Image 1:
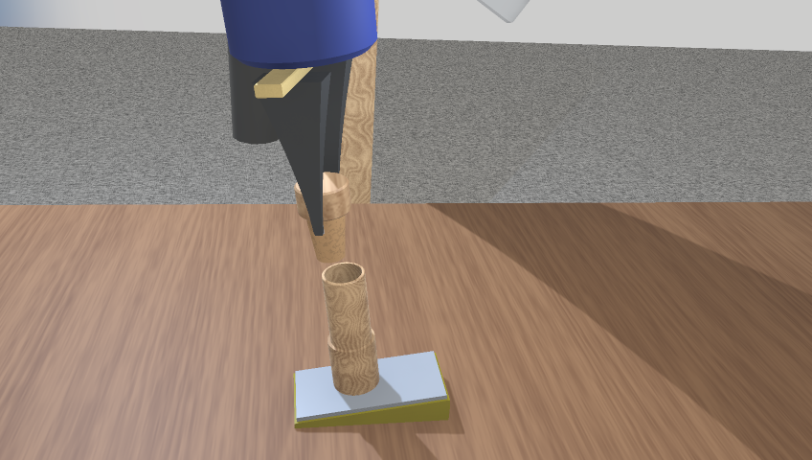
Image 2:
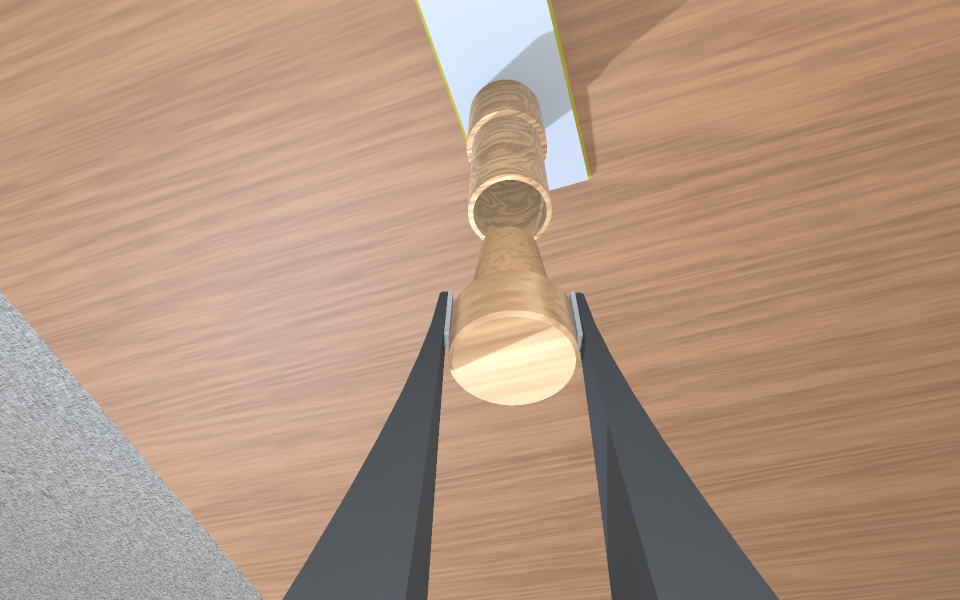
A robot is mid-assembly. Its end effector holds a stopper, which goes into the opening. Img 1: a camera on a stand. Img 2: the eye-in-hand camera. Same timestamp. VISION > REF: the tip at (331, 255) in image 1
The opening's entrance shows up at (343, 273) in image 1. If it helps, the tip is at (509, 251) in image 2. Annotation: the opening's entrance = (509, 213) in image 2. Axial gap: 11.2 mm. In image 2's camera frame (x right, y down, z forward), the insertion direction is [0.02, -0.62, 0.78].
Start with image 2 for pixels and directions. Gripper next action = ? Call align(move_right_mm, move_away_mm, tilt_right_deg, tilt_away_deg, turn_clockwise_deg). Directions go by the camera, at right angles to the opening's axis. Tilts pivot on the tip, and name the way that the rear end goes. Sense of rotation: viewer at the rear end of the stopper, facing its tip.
align(0.8, -6.0, 0, 0, 0)
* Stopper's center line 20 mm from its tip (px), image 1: (326, 224)
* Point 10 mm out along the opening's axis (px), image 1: (341, 258)
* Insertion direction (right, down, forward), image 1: [0.07, 0.88, 0.47]
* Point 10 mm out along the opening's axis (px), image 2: (510, 231)
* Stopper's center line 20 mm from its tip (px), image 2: (510, 293)
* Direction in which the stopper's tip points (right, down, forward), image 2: [0.02, -0.62, 0.78]
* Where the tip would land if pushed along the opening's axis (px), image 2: (508, 230)
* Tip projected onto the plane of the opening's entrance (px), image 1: (333, 272)
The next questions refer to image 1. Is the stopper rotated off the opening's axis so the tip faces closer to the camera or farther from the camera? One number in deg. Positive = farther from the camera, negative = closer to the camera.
0.0
